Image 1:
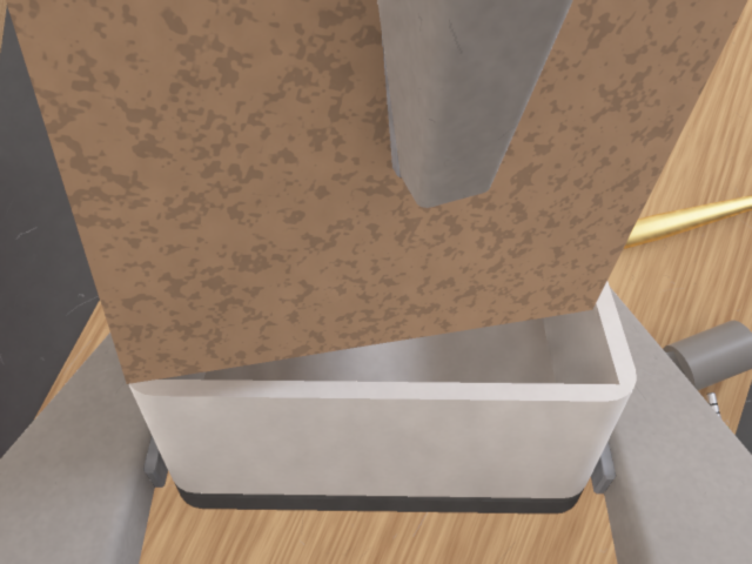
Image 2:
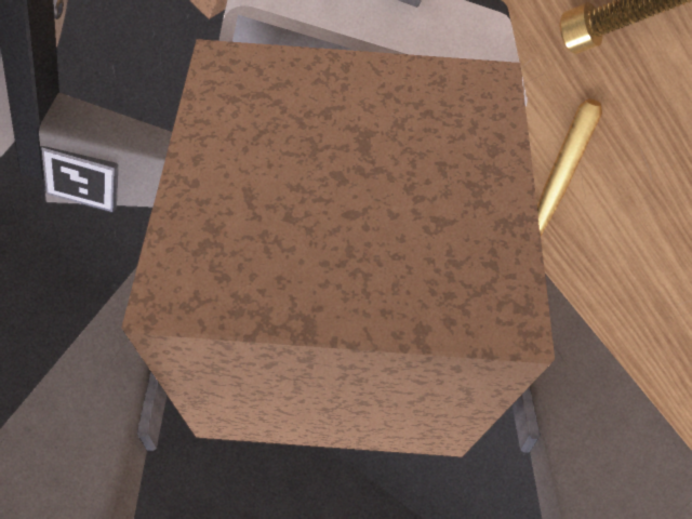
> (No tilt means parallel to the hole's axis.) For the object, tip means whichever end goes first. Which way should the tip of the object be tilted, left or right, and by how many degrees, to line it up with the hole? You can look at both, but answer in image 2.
Left, 2 degrees
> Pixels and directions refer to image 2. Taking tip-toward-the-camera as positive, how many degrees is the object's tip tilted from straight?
5 degrees
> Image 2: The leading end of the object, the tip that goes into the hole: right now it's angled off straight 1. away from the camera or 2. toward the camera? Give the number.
2
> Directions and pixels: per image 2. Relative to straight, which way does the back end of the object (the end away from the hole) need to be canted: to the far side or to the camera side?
Camera side
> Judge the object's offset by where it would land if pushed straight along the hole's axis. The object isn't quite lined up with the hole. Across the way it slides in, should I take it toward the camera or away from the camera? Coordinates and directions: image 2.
away
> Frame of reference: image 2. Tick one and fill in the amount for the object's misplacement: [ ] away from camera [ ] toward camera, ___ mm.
Toward camera, 6.2 mm
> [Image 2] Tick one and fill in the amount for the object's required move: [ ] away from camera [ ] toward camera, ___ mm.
Away from camera, 6.2 mm
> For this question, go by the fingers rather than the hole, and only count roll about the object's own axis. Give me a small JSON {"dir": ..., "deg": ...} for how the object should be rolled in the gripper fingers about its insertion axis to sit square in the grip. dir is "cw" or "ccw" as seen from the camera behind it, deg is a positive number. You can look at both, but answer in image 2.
{"dir": "ccw", "deg": 2}
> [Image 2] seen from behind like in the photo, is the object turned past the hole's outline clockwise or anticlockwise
anticlockwise
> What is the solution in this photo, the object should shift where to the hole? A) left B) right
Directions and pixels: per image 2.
A
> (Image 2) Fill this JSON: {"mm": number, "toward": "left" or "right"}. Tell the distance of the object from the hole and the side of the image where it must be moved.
{"mm": 1.9, "toward": "left"}
